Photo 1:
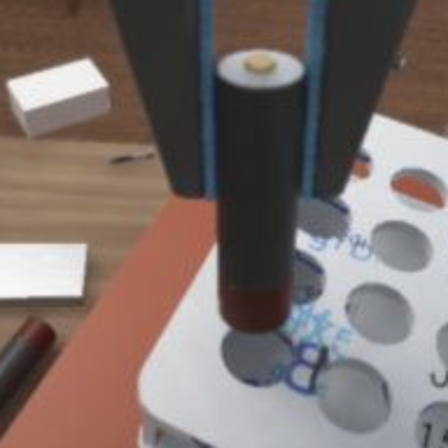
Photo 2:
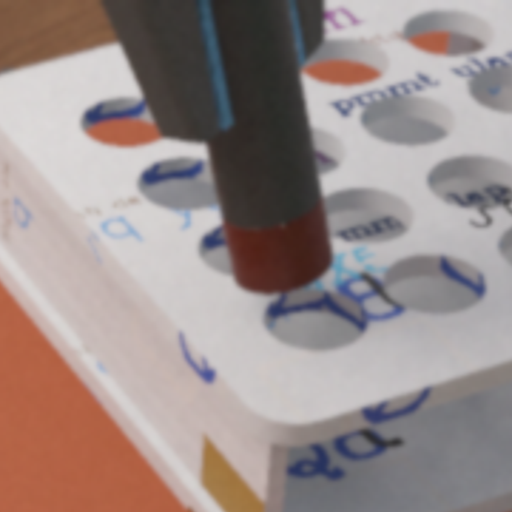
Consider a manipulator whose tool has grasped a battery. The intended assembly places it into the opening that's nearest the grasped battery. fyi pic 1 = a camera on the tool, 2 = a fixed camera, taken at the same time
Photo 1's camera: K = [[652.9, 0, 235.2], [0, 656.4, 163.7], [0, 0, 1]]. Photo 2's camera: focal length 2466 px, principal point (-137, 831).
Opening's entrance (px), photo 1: (258, 350)
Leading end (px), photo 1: (254, 307)
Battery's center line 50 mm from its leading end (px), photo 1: (260, 67)
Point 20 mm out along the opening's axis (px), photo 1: (273, 294)
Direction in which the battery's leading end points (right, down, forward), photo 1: [0.00, 0.84, 0.54]
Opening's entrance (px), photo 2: (315, 319)
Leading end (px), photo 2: (283, 268)
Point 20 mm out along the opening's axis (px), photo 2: (328, 198)
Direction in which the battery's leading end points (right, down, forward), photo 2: [0.28, 0.71, 0.64]
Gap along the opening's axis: 7.1 mm
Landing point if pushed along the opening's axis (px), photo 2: (279, 310)
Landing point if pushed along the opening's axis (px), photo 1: (250, 326)

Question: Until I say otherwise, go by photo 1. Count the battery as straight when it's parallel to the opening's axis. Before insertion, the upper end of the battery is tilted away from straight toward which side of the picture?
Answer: Left

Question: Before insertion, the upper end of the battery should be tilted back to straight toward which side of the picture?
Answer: Right

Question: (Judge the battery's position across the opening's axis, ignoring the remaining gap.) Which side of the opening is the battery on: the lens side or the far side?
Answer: the far side

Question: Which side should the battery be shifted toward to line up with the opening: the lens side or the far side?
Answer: the lens side

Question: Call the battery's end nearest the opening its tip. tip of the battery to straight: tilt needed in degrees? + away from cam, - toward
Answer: +12°

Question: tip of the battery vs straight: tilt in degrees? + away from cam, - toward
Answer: -12°

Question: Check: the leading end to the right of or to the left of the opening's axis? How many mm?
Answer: Left, 2.6 mm

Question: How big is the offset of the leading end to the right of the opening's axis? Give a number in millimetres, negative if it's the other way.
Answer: -2.6

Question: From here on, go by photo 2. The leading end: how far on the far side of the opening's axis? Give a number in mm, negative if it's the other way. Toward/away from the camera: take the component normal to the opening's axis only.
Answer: 1.6

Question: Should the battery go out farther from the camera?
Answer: No
